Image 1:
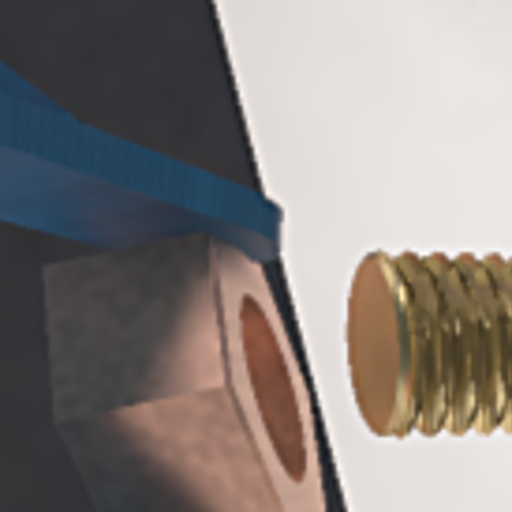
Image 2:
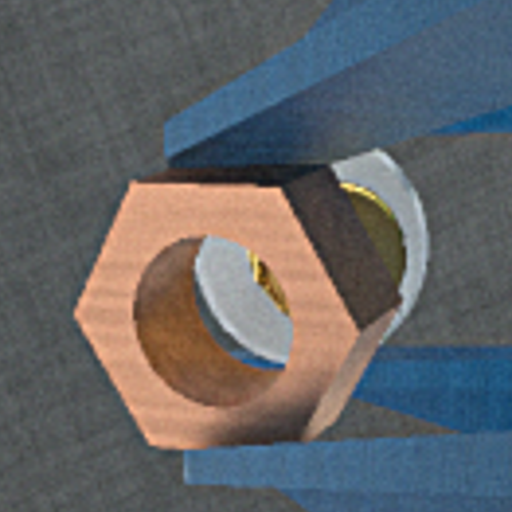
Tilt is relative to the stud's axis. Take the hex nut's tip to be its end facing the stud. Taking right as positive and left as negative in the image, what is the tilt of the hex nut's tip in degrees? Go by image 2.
26°
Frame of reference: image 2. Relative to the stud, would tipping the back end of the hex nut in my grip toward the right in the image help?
Yes
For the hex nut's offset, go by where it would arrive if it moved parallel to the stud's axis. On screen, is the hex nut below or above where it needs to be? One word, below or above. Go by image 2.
below
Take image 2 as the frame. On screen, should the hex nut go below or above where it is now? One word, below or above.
above
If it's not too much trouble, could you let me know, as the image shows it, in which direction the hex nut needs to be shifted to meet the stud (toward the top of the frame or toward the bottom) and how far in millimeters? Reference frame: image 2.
Toward the top of the frame, 1.9 mm
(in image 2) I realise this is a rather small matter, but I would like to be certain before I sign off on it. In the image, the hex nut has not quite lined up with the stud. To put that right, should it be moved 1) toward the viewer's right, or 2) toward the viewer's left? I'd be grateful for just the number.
1
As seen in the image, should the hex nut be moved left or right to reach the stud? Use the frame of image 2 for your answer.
Right
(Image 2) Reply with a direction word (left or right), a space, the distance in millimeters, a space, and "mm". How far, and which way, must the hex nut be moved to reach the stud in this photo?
right 4.7 mm
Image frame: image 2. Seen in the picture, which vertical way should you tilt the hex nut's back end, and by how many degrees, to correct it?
Up, 10°
